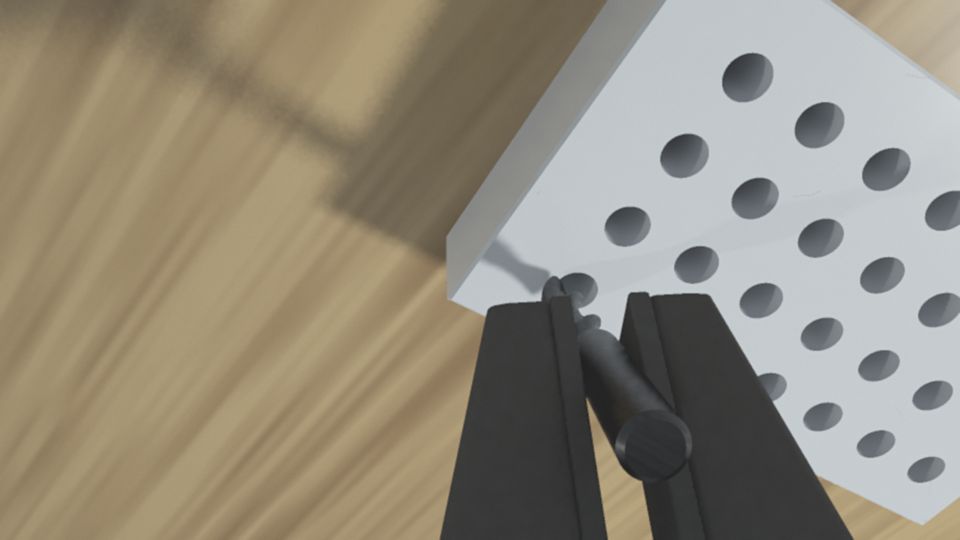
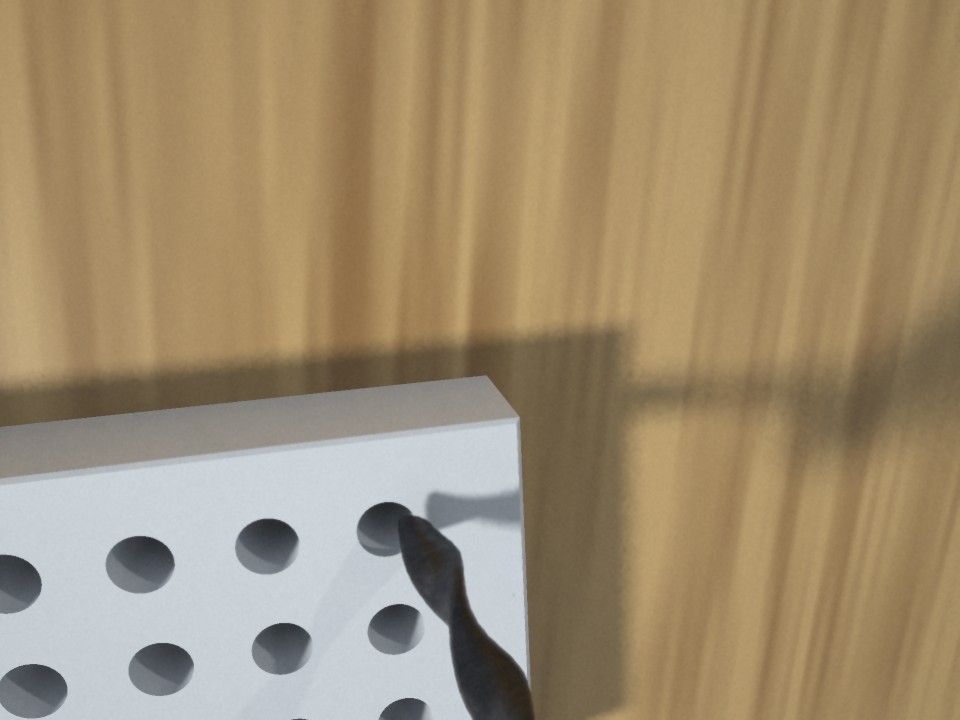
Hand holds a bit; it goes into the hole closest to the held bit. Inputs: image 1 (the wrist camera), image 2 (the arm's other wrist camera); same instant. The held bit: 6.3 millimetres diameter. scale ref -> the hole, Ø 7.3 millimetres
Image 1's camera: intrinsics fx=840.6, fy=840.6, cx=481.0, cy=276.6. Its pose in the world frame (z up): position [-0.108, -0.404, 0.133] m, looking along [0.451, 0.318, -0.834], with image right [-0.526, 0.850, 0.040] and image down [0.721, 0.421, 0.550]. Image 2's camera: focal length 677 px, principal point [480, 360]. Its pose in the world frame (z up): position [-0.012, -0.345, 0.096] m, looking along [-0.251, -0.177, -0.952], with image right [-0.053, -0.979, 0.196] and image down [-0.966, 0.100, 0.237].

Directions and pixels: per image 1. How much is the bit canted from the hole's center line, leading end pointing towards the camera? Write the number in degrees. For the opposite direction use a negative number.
-23
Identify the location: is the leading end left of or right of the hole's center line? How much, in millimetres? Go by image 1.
Left, 3.1 mm
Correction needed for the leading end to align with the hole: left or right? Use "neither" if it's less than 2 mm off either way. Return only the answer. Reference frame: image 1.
Right
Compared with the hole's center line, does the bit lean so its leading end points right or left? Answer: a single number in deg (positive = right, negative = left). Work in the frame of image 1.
-5
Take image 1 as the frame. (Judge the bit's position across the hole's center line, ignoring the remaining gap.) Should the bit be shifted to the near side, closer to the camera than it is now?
No
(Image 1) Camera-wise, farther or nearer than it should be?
Nearer
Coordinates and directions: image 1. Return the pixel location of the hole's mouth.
[575, 291]
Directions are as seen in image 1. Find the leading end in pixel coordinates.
[556, 294]
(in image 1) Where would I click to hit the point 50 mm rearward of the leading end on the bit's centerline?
[615, 385]
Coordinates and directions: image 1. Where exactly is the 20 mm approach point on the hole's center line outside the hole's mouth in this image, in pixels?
[594, 369]
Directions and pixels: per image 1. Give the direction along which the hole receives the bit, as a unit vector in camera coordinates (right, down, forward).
[-0.04, -0.55, 0.83]
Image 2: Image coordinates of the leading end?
[416, 527]
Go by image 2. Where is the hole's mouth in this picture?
[387, 529]
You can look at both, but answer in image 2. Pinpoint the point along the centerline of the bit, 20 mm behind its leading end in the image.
[487, 673]
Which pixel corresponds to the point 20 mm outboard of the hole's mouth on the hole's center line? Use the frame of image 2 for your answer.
[401, 631]
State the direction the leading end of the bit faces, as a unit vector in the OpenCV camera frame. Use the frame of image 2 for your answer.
[-0.41, -0.52, 0.75]
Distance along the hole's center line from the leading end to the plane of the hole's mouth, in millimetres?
2.3 mm
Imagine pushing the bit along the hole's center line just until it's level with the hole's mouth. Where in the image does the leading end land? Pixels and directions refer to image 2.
[414, 518]
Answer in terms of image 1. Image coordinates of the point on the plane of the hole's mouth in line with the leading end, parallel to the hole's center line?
[554, 286]
